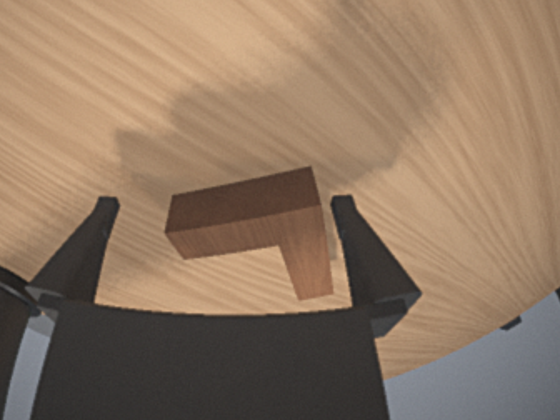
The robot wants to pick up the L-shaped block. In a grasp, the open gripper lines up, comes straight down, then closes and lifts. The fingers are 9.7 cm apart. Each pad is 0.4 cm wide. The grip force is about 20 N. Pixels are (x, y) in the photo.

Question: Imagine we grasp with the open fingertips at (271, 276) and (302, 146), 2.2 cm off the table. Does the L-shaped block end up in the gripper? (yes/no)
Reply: yes
